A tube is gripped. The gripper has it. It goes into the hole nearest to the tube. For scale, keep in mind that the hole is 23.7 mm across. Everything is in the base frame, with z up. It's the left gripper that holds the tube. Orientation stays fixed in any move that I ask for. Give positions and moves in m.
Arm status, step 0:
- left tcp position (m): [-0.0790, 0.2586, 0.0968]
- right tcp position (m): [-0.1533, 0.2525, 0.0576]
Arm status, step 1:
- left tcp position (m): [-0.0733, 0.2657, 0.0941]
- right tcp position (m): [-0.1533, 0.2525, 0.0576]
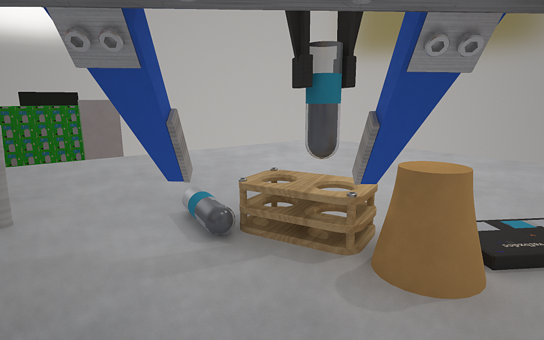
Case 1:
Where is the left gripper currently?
[-0.0733, 0.2657, 0.0941]
